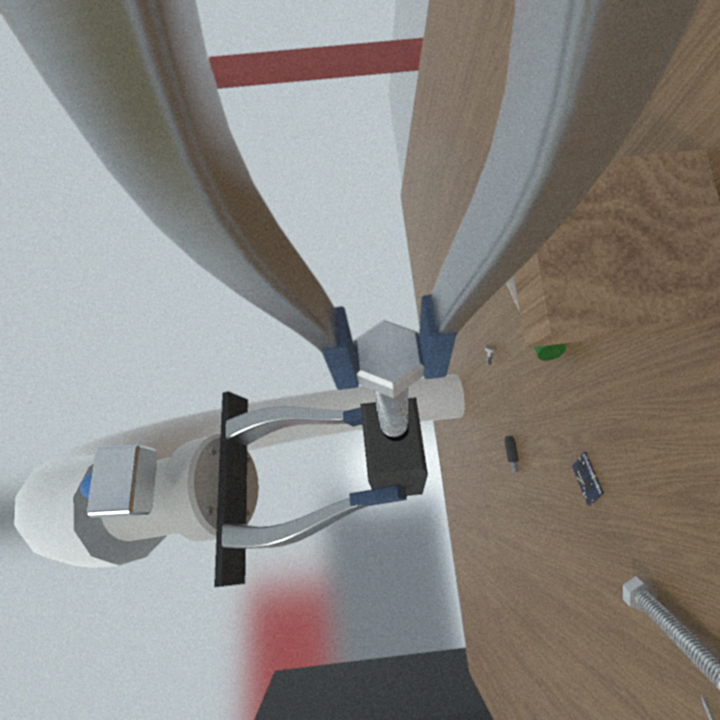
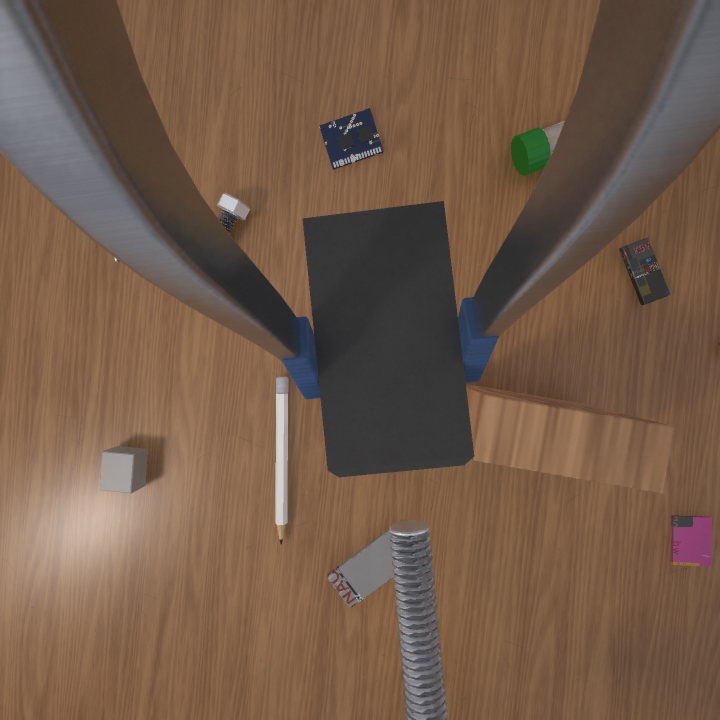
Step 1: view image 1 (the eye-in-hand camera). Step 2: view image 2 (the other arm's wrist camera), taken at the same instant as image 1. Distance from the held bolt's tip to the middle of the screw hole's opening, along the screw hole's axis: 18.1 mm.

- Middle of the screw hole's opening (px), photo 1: (395, 428)
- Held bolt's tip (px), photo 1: (393, 423)
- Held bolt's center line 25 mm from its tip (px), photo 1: (392, 406)
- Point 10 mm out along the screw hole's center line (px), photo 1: (395, 422)
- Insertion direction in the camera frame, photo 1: [0.09, 0.41, 0.91]
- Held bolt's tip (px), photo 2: (409, 525)
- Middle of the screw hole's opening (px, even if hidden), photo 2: (411, 461)
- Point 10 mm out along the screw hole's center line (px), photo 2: (415, 495)
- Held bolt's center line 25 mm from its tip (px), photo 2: (417, 615)
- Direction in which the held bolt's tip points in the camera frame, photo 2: [-0.09, -0.99, 0.06]
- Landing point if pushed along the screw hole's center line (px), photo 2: (402, 462)
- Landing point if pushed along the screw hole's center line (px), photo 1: (394, 434)
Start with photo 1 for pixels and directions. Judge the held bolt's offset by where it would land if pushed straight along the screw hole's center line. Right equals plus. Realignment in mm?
1 mm
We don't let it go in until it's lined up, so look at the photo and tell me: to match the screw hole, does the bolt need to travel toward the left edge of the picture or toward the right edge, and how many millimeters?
Toward the right edge, 1 mm
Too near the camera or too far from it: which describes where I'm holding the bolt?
Too near the camera.
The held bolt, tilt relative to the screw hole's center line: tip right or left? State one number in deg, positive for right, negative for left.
0
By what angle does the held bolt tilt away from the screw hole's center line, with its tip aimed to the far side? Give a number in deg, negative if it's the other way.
1
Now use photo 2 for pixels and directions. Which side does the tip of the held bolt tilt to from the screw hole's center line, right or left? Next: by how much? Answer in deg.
1° right
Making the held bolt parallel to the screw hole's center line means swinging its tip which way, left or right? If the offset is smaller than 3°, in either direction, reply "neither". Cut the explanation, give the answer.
neither
